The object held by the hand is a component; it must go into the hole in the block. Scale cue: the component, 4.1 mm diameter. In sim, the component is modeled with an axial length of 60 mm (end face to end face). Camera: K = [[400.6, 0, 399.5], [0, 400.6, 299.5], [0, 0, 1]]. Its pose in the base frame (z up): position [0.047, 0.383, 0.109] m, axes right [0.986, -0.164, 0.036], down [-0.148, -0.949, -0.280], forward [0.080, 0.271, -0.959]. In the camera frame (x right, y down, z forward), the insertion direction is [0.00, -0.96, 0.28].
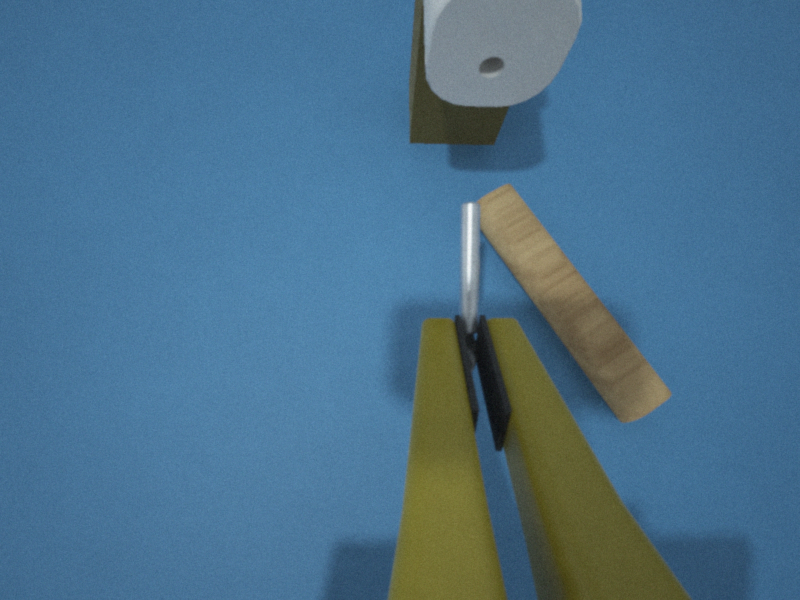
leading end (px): x=470, y=203
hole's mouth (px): x=491, y=67
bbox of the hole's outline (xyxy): [478, 56, 504, 77]
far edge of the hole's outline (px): x=491, y=77
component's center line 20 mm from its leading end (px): x=468, y=299
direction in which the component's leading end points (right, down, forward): [0.01, -1.00, -0.06]
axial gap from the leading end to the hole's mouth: 23.4 mm
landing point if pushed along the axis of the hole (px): x=465, y=110
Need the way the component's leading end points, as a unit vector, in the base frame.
[0.15, 0.93, 0.34]
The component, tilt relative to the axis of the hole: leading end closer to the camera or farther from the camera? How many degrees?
19.3° closer
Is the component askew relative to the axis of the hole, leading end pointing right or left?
right
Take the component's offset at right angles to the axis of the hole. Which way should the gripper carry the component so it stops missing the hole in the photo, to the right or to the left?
It should carry it to the right.
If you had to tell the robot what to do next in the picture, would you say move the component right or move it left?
I'd say move it right.
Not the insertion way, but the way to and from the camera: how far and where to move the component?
10.3 mm closer to the camera
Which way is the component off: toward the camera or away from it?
Away from the camera, 10.3 mm.
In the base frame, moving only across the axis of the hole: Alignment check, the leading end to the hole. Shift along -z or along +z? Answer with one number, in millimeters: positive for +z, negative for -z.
11.5
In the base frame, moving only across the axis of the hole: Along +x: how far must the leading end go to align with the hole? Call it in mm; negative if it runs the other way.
3.0
